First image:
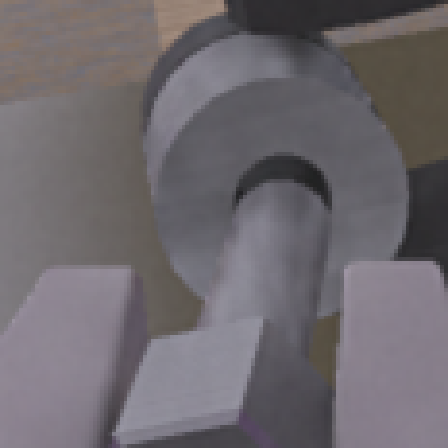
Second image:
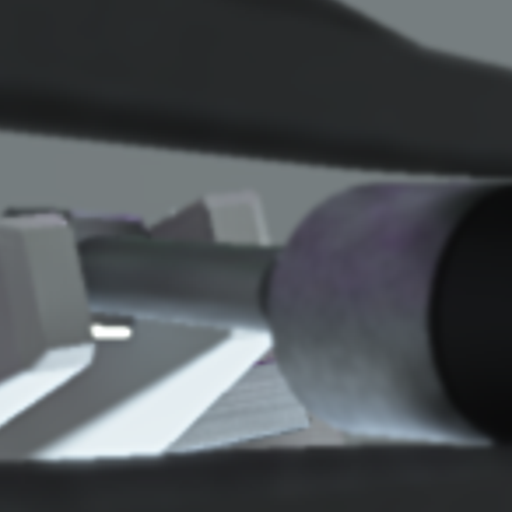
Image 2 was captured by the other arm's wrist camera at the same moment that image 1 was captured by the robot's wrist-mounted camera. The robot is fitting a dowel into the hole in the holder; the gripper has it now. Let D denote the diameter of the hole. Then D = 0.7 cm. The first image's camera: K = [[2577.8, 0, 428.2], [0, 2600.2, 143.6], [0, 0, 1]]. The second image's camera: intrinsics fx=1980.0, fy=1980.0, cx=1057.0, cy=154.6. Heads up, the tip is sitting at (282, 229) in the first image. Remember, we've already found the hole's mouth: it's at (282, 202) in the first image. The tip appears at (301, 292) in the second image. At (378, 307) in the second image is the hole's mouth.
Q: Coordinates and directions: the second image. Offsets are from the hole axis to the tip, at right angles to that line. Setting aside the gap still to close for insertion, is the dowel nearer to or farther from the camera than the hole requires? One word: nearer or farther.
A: farther
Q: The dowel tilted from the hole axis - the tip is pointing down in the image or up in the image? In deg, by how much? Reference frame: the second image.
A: Down, 2°
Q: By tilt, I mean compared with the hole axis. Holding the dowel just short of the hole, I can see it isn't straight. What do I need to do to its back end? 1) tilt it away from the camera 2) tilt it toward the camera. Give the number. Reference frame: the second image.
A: 2
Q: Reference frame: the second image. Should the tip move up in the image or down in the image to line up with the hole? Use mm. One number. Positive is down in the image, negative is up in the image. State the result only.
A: +1.0
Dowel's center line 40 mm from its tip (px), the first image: (227, 438)
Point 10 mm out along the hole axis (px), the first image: (296, 240)
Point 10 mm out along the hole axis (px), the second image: (292, 305)
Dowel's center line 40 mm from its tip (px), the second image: (88, 272)
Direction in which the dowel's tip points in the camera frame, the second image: [0.73, 0.00, -0.68]
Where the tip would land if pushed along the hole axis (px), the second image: (388, 294)
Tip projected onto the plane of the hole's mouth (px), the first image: (268, 191)
